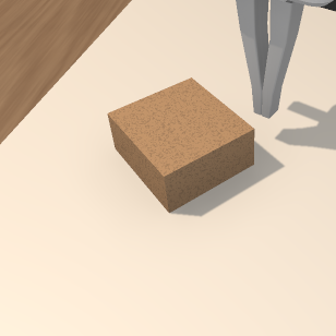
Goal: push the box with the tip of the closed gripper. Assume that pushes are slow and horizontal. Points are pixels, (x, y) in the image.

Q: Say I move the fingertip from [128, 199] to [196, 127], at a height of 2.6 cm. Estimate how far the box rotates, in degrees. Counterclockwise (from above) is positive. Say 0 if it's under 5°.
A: 31
